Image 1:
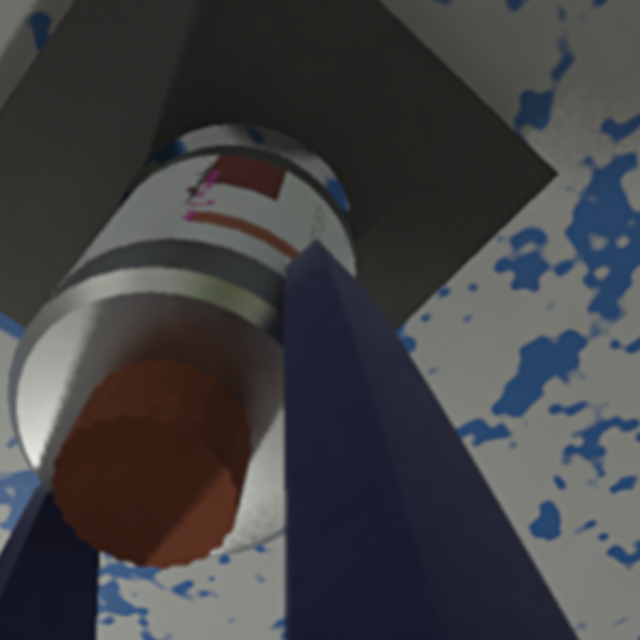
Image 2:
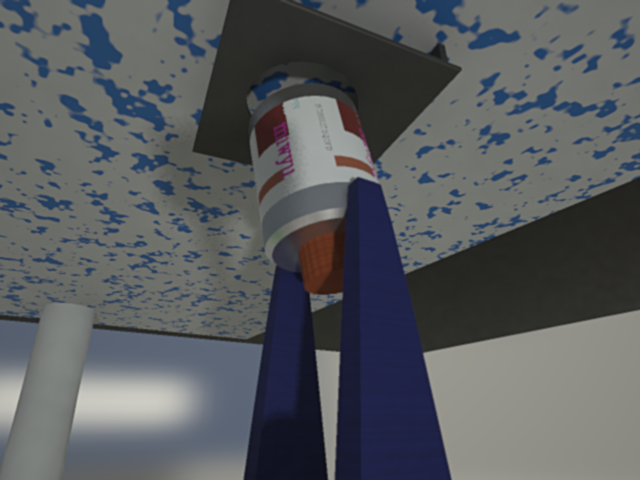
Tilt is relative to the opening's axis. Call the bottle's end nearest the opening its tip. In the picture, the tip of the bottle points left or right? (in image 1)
right
